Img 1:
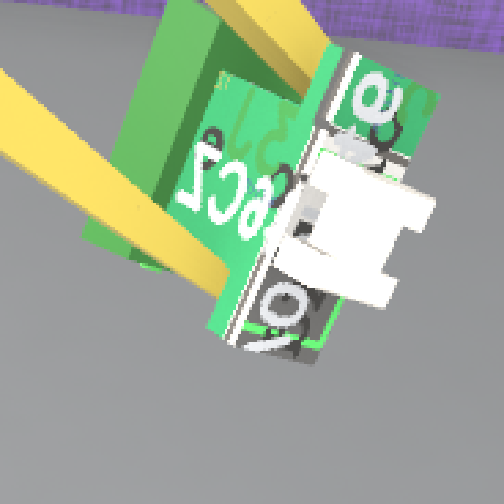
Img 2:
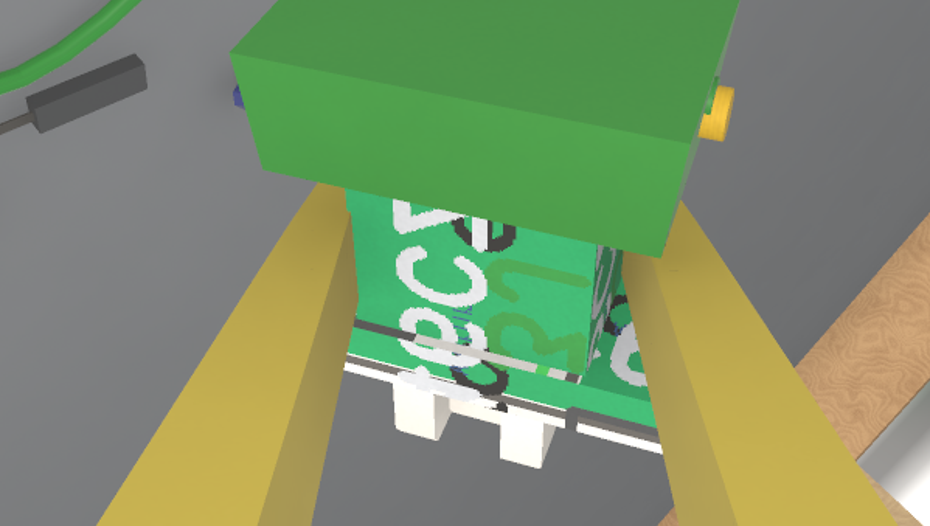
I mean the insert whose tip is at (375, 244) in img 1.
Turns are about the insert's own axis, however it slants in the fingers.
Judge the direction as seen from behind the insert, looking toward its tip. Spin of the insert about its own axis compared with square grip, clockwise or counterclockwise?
clockwise
